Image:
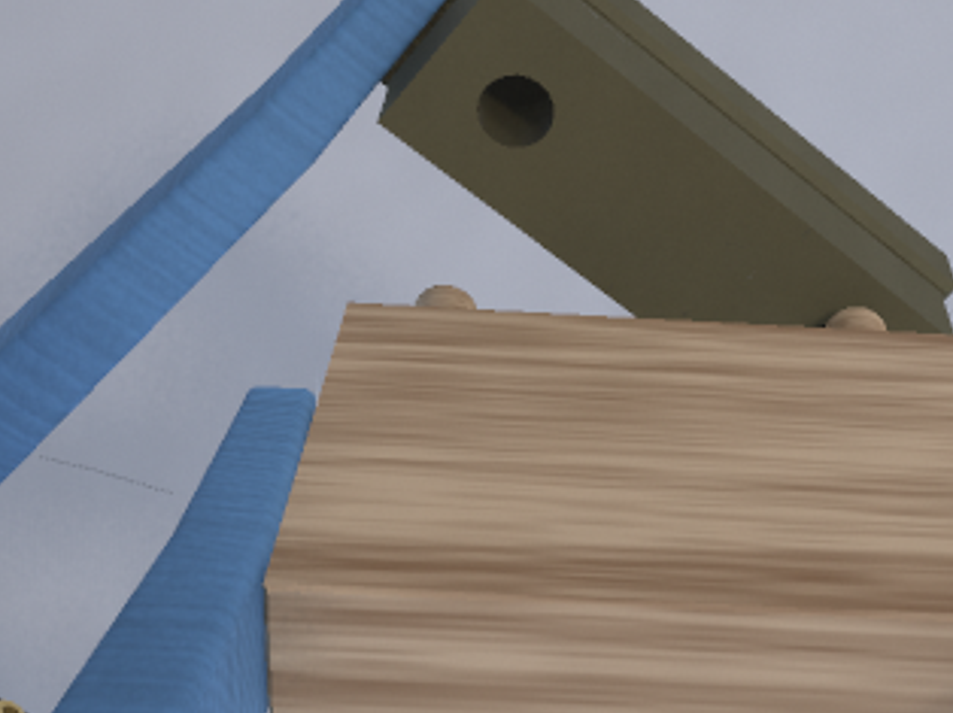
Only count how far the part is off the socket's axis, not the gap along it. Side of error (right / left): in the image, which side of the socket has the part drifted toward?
Left

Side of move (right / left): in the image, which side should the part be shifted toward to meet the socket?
Right

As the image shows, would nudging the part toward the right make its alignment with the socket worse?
No

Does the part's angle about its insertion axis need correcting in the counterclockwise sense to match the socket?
No.

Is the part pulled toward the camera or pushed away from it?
pushed
